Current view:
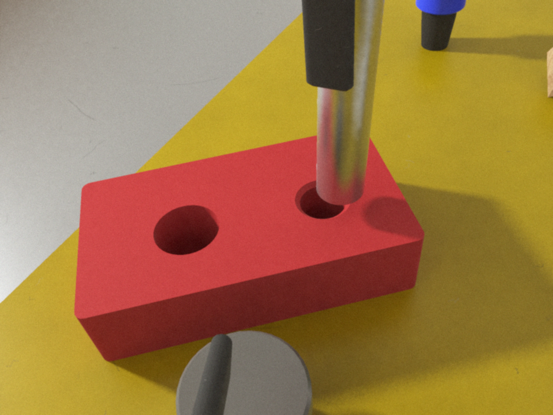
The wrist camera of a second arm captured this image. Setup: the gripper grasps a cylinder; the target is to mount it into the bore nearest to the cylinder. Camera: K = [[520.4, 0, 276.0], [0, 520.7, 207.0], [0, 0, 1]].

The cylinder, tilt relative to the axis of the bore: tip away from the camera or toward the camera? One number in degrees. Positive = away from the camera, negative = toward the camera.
1
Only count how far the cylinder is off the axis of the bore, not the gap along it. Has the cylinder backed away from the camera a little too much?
No
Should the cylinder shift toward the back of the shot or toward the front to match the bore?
Toward the back
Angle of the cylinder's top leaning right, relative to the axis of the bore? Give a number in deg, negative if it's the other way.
2
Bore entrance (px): (322, 198)
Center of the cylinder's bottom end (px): (340, 187)
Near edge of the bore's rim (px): (322, 215)
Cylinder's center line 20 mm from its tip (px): (342, 144)
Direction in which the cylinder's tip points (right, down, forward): [0.05, 0.68, 0.73]
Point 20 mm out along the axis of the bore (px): (321, 157)
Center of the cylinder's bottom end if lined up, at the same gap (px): (322, 183)
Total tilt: 2 degrees
